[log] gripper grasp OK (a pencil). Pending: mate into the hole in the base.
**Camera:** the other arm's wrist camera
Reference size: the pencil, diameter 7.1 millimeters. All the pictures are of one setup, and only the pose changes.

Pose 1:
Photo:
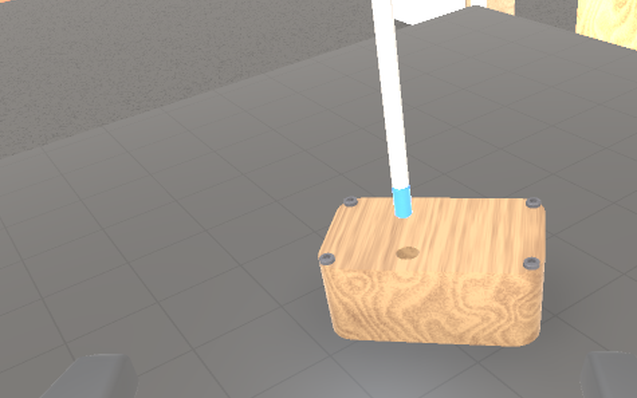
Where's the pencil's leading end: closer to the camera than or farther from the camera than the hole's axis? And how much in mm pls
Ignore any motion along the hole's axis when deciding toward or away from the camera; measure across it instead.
0 mm
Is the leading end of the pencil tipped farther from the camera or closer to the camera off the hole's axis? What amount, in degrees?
0°
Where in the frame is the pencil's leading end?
[403, 215]
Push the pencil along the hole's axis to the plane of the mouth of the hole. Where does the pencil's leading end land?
[407, 252]
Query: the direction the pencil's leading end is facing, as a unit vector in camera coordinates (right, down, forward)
[0.08, 0.73, 0.68]

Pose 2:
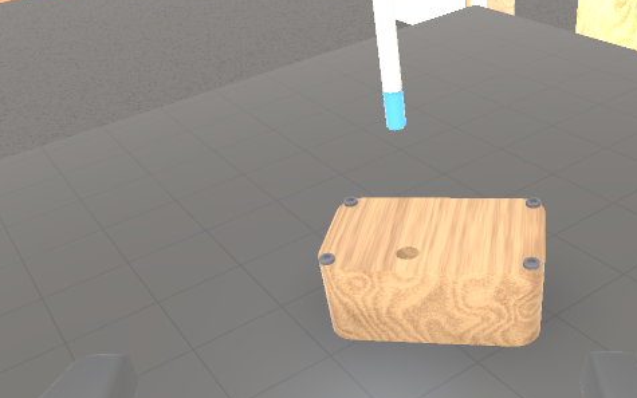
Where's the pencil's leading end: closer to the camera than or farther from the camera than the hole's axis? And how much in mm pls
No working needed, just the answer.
2 mm closer
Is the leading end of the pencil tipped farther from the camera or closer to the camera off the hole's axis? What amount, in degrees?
3° closer
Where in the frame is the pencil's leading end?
[396, 127]
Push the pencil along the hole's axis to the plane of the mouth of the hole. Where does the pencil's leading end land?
[409, 255]
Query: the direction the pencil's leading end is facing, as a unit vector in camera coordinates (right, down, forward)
[0.09, 0.77, 0.63]

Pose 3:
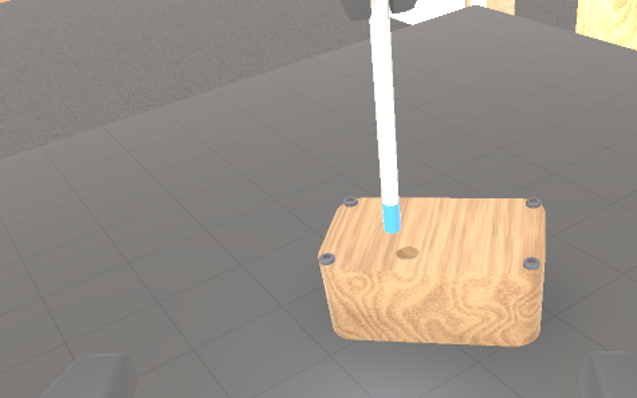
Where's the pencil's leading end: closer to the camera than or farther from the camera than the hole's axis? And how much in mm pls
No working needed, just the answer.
0 mm
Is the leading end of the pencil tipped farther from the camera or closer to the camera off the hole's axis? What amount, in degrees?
2° farther
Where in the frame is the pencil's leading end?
[392, 230]
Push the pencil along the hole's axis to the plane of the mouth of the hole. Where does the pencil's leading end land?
[395, 254]
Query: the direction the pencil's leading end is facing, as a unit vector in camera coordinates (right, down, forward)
[0.03, 0.71, 0.70]

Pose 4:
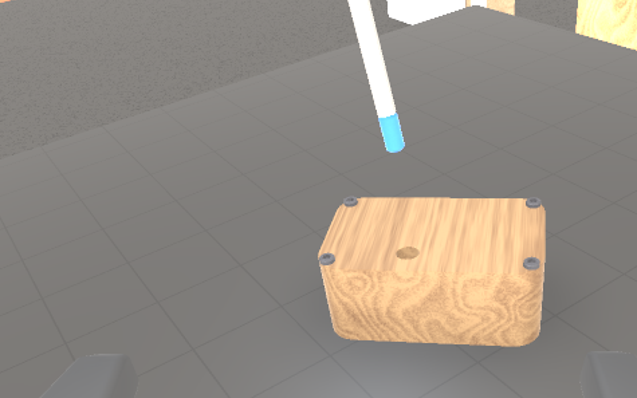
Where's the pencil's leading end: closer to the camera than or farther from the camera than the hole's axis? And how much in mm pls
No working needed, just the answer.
2 mm closer
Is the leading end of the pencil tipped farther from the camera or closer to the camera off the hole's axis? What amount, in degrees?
6° closer
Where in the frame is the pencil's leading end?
[396, 149]
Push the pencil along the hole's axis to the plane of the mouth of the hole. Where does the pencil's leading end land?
[406, 254]
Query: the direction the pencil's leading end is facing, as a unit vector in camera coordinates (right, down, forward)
[0.23, 0.78, 0.59]

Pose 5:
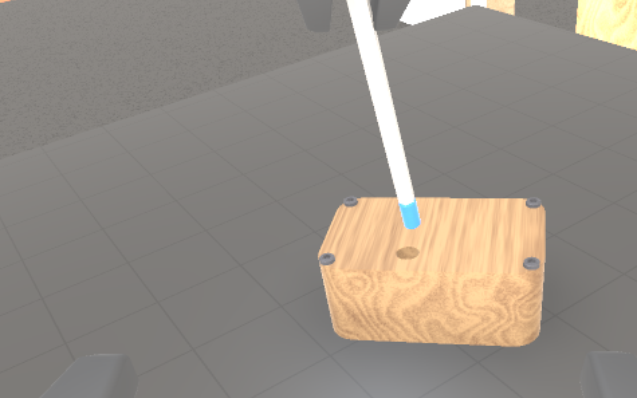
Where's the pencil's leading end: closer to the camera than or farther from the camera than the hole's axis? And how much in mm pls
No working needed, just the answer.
3 mm farther
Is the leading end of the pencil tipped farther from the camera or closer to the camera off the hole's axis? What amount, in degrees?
9° farther
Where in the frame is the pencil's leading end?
[412, 224]
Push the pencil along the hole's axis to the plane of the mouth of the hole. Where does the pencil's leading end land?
[414, 247]
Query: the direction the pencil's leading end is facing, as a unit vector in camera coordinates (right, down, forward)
[0.19, 0.60, 0.78]

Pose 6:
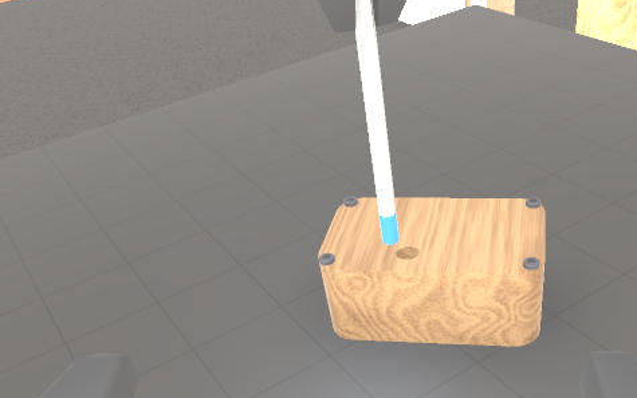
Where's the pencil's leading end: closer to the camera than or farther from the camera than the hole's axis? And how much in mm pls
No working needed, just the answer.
4 mm closer
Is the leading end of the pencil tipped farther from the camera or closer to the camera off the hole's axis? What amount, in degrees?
0°
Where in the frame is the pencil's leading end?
[390, 241]
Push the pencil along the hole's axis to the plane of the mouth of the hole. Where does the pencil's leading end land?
[393, 259]
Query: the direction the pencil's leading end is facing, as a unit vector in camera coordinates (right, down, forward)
[0.08, 0.73, 0.68]

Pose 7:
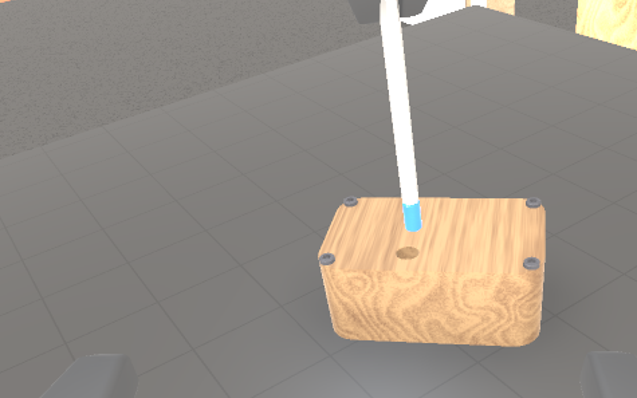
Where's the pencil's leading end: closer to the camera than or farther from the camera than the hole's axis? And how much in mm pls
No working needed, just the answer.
1 mm farther
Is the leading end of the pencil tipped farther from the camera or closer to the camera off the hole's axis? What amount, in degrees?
3° farther
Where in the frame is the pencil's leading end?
[413, 228]
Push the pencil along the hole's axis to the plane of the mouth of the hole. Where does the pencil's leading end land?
[415, 249]
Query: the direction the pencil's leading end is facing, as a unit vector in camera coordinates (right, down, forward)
[0.10, 0.69, 0.72]

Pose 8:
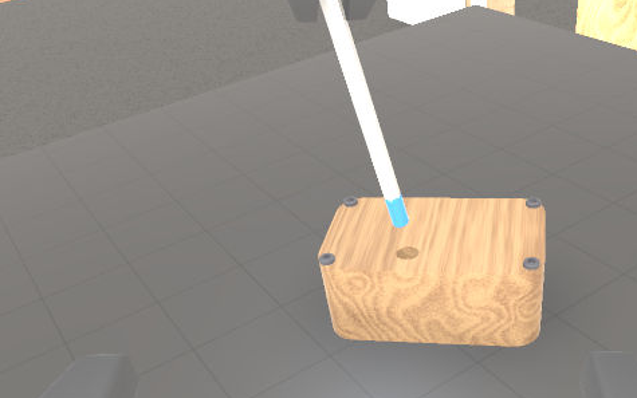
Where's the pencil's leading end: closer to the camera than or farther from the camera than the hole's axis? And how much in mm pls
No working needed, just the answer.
6 mm farther
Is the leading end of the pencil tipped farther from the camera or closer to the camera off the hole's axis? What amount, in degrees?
2° closer
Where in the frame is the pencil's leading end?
[401, 224]
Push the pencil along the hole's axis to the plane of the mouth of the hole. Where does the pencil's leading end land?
[403, 244]
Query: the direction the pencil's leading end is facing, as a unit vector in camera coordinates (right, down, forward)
[0.26, 0.72, 0.64]
